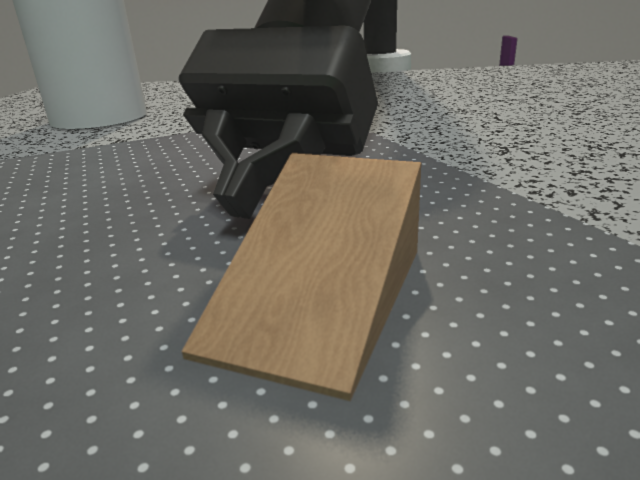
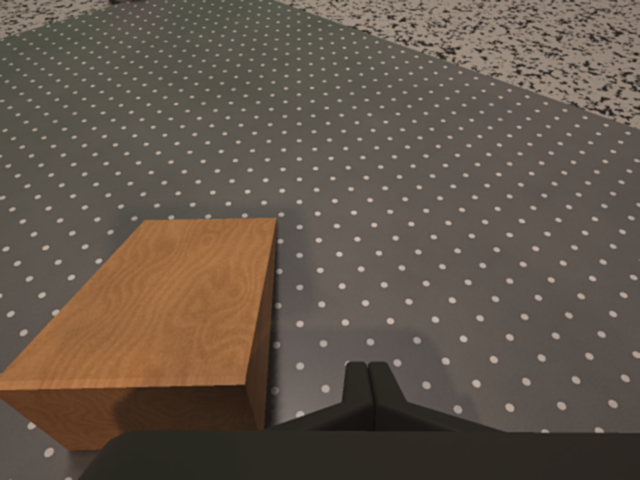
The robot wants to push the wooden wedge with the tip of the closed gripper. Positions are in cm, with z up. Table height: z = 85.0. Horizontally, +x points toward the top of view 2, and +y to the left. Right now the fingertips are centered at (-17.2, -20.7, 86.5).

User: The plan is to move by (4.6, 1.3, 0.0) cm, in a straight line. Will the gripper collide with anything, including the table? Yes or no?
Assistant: Yes
